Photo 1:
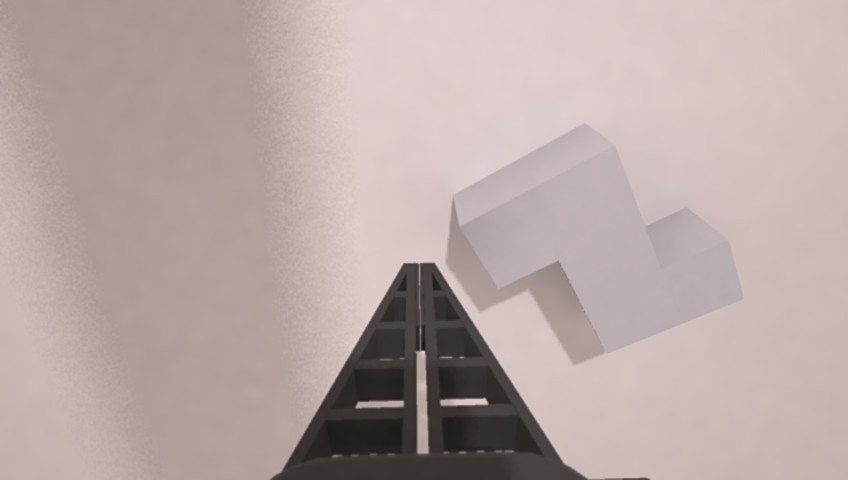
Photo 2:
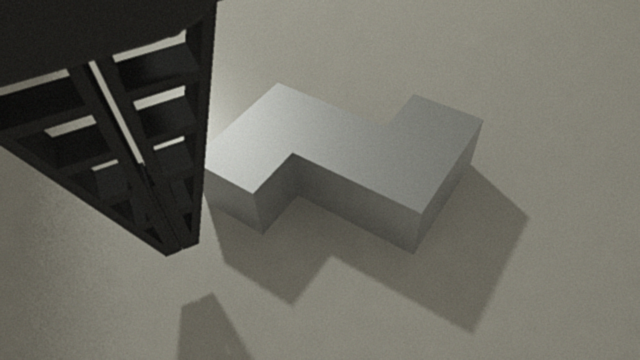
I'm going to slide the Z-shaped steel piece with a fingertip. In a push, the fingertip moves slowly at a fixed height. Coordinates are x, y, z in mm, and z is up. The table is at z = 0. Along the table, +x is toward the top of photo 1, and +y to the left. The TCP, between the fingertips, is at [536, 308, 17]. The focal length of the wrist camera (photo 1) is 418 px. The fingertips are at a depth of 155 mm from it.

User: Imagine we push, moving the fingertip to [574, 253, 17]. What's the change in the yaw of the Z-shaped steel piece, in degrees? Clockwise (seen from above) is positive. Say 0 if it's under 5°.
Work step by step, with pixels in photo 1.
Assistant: The push goes from [419, 275] to [585, 178].
In photo 1, it goes mostly right.
The center of mass is at [596, 246]. Projected to the push's height, it's at [600, 251].
The push's line passes above the center of mass.
Pushing right, above the center of mass, turns it clockwise.
Answer: 39
